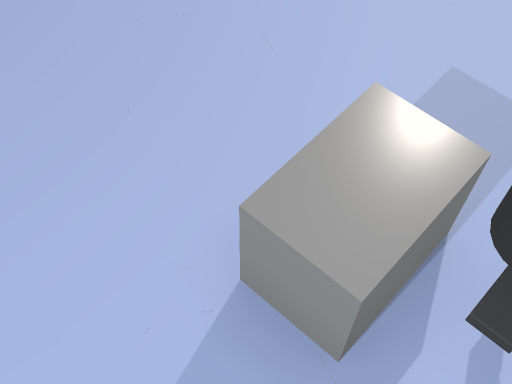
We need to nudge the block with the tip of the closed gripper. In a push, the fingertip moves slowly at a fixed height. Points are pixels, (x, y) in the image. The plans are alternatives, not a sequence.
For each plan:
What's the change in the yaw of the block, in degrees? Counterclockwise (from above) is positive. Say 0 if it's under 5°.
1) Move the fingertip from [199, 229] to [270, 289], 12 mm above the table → 16
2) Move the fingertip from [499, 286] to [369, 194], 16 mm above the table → 30
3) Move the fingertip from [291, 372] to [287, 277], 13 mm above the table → -16
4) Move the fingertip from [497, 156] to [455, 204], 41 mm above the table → -11
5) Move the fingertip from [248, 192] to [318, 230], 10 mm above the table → 0
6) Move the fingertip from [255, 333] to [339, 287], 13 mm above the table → 9
